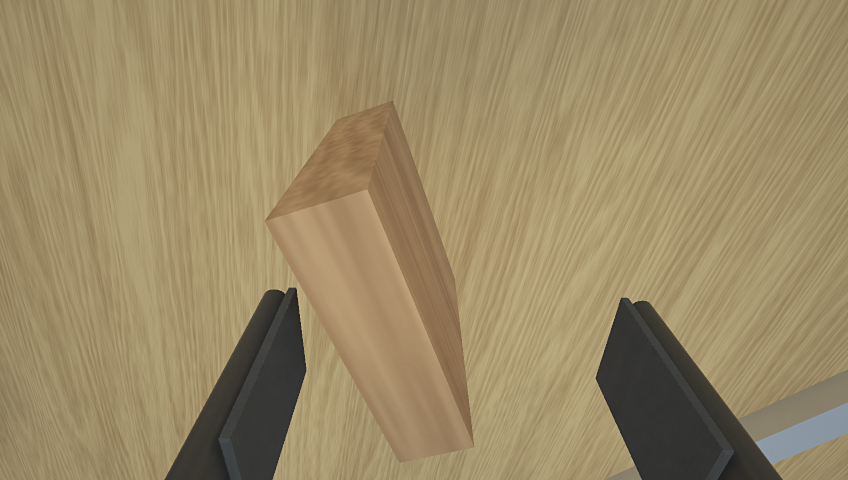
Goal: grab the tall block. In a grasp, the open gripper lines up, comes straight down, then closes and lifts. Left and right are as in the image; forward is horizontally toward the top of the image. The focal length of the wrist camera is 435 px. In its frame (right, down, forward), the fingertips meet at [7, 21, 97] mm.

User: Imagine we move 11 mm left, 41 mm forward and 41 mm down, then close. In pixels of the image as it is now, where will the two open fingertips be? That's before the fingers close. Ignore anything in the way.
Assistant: [274, 100] and [537, 111]

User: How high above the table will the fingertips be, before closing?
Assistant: 24 mm

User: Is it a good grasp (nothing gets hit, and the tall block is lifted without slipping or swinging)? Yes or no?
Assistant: Yes

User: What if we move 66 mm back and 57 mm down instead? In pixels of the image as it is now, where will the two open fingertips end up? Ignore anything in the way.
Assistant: [357, 362] and [523, 366]

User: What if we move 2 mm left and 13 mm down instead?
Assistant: [306, 295] and [578, 303]

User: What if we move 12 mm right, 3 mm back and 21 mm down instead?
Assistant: [366, 286] and [619, 294]
